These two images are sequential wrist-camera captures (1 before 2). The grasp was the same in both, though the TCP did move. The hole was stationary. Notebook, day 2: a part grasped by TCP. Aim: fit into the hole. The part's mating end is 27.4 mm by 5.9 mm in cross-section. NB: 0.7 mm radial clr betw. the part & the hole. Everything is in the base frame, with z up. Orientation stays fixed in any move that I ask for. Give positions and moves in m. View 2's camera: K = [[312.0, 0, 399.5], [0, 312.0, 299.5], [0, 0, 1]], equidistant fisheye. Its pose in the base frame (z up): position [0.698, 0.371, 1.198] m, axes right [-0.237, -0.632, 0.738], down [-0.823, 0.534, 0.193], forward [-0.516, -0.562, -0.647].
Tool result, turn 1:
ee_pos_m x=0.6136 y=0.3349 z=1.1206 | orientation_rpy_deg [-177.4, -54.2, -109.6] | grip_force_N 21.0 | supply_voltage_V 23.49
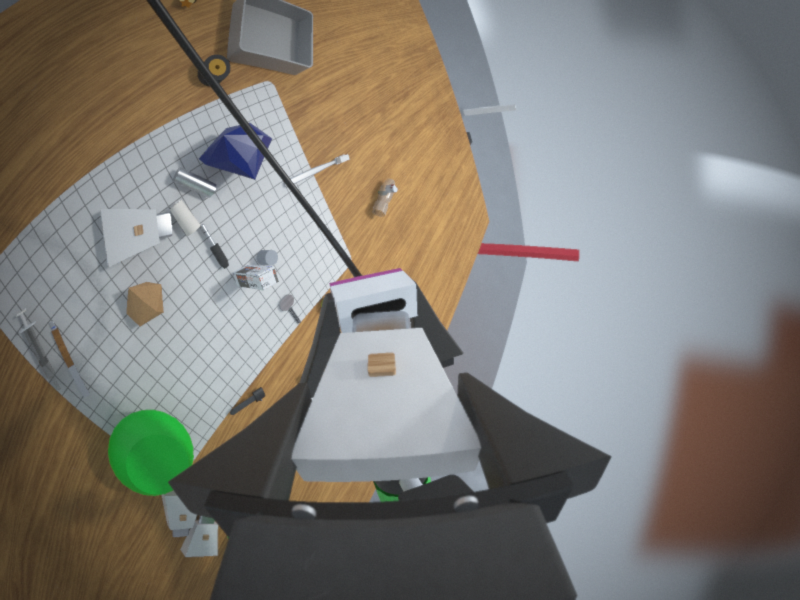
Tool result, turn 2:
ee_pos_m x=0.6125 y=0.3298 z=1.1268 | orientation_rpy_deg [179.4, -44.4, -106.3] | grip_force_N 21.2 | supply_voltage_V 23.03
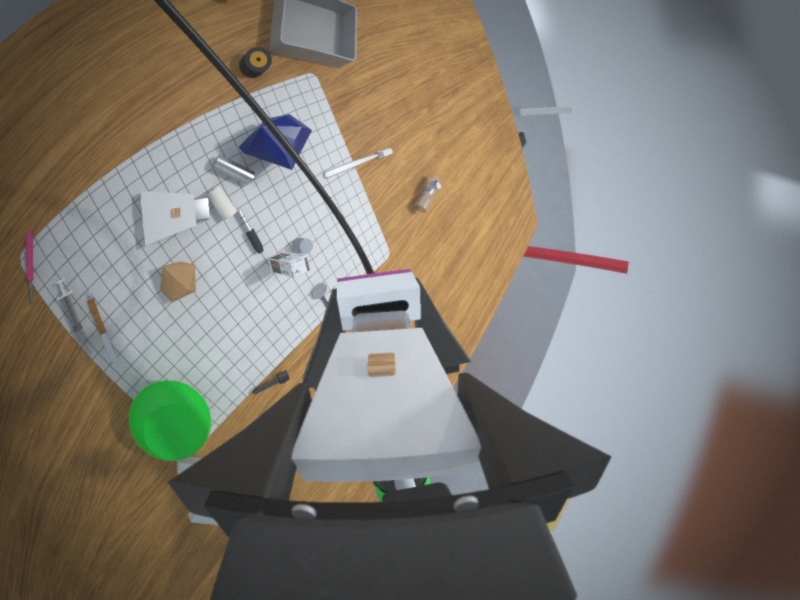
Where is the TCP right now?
x=0.6125 y=0.3298 z=1.1268

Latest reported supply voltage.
23.03 V

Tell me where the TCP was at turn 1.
x=0.6136 y=0.3349 z=1.1206

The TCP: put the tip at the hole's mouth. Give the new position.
x=0.6144 y=0.3268 z=1.1243
